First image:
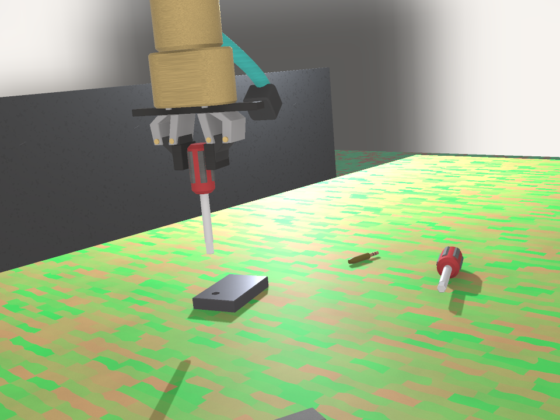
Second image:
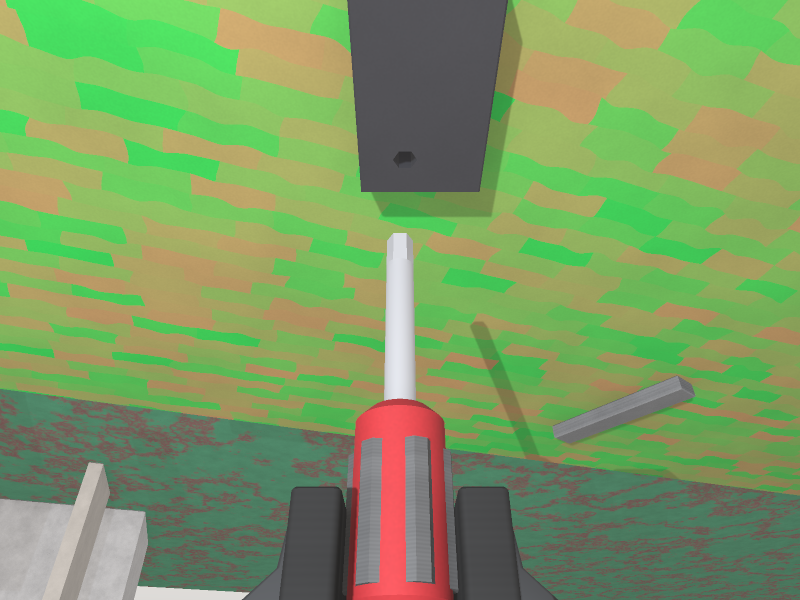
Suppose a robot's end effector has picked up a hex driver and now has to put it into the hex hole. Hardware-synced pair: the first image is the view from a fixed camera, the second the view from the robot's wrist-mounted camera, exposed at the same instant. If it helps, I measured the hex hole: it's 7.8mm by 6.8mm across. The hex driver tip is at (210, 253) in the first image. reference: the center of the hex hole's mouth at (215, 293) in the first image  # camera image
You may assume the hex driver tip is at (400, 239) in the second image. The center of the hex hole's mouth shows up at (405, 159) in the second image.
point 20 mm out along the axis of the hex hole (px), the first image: (213, 271)
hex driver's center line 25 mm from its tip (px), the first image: (207, 224)
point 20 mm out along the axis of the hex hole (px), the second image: (405, 203)
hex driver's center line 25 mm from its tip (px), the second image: (400, 311)
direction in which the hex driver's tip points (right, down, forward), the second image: [0.00, -0.80, 0.60]
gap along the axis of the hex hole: 35.8 mm
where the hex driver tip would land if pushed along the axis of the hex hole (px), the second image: (400, 157)
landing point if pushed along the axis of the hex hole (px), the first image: (214, 292)
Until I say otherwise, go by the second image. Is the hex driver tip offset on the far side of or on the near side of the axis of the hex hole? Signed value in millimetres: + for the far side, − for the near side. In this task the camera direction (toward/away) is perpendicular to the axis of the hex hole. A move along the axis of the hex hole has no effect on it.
-1.0
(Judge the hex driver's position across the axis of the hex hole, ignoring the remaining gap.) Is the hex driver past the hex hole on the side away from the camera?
No
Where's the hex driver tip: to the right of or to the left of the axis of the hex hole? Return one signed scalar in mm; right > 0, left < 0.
-1.6
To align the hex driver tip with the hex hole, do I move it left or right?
right
